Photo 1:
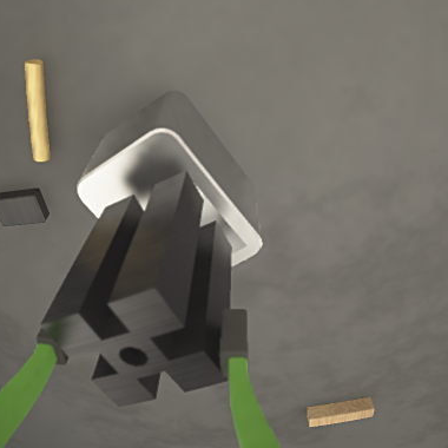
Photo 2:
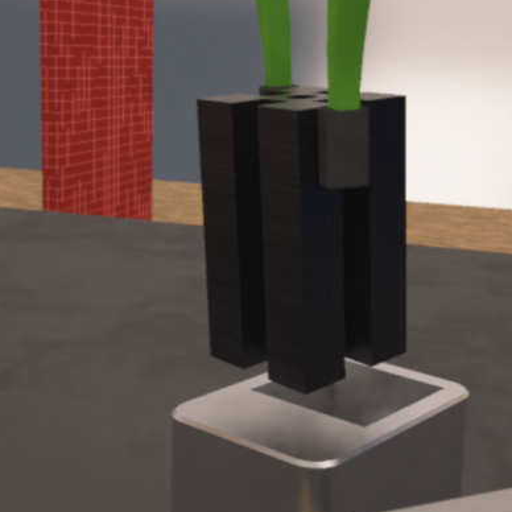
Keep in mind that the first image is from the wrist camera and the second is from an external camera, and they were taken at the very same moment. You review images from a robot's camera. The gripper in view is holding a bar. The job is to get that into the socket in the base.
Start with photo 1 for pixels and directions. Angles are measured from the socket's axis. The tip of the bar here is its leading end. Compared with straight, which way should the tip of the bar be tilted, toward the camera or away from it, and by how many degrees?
Toward the camera, 4.0°
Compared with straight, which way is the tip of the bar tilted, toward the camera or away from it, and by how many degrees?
Away from the camera, 4.0°
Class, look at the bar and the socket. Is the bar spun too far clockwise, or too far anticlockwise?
clockwise
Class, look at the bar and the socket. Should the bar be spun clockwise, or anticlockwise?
anticlockwise
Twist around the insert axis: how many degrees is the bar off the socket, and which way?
7.5°, clockwise
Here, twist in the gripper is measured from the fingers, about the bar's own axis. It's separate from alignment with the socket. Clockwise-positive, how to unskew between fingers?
+25.5°
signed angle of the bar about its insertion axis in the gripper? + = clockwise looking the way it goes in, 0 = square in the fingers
-25.5°
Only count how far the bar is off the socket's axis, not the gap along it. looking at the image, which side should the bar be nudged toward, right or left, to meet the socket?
right
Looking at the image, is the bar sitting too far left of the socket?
Yes
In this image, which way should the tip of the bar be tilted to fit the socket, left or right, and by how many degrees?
Left, 3.2 degrees
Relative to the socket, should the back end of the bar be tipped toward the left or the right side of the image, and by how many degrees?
Toward the right side, 3.2 degrees
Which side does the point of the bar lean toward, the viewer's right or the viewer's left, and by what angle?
The viewer's right, 3.2°
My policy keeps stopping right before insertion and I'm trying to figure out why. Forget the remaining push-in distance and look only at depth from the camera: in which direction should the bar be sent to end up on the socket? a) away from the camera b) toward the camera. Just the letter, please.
a
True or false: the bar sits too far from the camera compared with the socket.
False
